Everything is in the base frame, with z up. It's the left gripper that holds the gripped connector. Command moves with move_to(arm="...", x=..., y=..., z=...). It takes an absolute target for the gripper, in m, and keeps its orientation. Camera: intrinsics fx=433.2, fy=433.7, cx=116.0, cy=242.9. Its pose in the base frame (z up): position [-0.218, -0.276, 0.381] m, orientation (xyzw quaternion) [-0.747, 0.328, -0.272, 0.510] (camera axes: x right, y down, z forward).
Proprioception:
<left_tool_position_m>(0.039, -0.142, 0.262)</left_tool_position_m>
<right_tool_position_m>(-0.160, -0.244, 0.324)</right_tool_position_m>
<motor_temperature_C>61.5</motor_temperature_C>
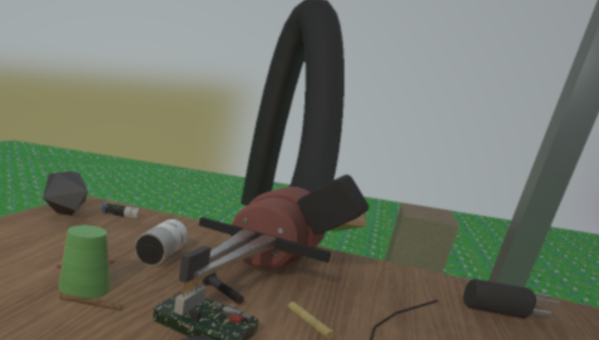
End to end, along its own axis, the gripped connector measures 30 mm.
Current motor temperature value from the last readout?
61.5 C
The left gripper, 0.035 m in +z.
move_to(arm="left", x=0.039, y=-0.142, z=0.297)
